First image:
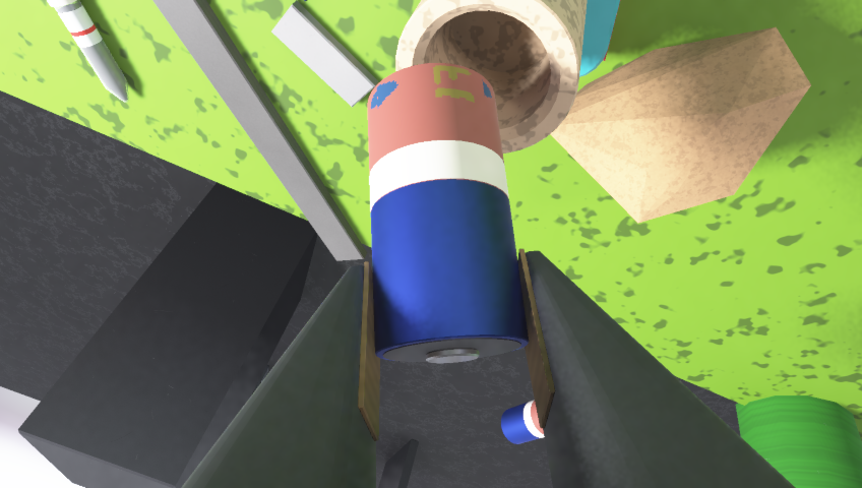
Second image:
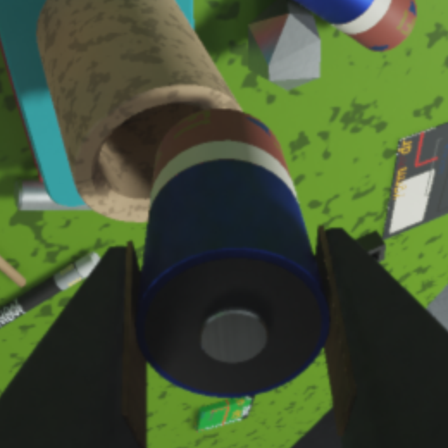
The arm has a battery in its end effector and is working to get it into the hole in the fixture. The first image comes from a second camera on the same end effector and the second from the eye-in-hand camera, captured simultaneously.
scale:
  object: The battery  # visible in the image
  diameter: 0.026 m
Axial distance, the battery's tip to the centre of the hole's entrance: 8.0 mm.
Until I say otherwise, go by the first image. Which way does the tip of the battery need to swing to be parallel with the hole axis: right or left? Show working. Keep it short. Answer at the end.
Tip at (431, 105)
50 mm back along its center line: (452, 351)
If it were straight, that would be at (344, 299)
The difference has a component of 124.1 px right
At about 6.44 px/mm, that's 124.1 / 6.44 = 19.3 mm
Its back end leans asin(19.3 / 50) = 23° that way, so its tip points left
Answer: right

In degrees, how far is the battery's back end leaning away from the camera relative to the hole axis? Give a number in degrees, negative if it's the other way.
16

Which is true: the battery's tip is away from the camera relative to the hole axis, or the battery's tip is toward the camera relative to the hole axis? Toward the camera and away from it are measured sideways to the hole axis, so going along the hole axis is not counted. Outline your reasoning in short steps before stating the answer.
The first image: tip at (431, 105), hole at (483, 80)
The second image: tip at (219, 168), hole at (164, 160)
Let g be the gap along the axis, d the offset away from the first image's camera, and s the offset to the right in the first image
s ≈ -8.2 mm
In the first image it looks 7.8 mm out along the axis: 0.51 g + 0.86 d + 0.06 s = 7.8
In the second image it looks 5.8 mm out along the axis: 0.73 g - 0.59 d - 0.34 s = 5.8
Solving: g = 8.1 mm, d = 4.9 mm
Answer: away

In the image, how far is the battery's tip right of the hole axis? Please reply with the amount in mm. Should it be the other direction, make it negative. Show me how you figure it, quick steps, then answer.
Tip at (431, 105), hole at (483, 80)
Gap along the axis ≈ 8.0 mm
Pushed straight in, it lands at (440, 84)
Its miss has a component of 38.8 px left
Scale that way ≈ 4.73 px/mm
Offset = 38.8 / 4.73 = 8.2 mm
Answer: -8.2

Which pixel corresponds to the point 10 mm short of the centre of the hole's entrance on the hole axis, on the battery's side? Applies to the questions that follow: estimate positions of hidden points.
(474, 106)

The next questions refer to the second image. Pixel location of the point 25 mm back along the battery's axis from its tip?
(225, 233)

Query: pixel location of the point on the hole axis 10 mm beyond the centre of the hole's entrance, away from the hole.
(179, 194)

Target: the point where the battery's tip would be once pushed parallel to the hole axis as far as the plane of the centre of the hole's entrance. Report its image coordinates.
(206, 142)

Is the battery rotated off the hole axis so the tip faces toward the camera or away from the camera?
away

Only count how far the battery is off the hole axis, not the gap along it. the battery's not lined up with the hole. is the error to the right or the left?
to the right

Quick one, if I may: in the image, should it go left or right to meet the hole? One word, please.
left
